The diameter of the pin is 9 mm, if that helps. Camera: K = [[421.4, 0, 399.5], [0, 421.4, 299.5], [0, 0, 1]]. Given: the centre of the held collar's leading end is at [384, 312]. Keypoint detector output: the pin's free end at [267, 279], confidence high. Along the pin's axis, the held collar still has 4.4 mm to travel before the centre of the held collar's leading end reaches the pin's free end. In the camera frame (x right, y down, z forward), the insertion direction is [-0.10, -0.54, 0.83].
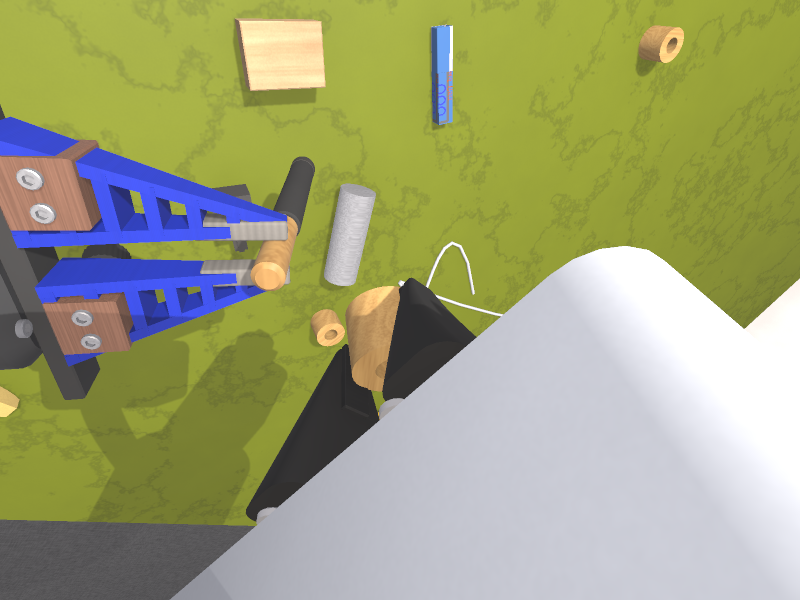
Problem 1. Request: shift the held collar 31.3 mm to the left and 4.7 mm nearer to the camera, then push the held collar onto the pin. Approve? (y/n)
No. Swing the held collar's tail end 6.8° to the left and 14.9° nearer to the camera, pivoting on its leading end. Then make that move, and push it straight on.
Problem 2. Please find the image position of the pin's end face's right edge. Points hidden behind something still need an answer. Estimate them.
[279, 280]
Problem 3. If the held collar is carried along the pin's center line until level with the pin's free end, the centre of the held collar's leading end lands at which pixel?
[383, 303]
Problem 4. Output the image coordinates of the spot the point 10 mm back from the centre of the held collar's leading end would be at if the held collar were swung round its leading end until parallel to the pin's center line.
[387, 334]
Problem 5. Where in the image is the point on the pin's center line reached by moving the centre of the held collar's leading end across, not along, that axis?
[264, 287]
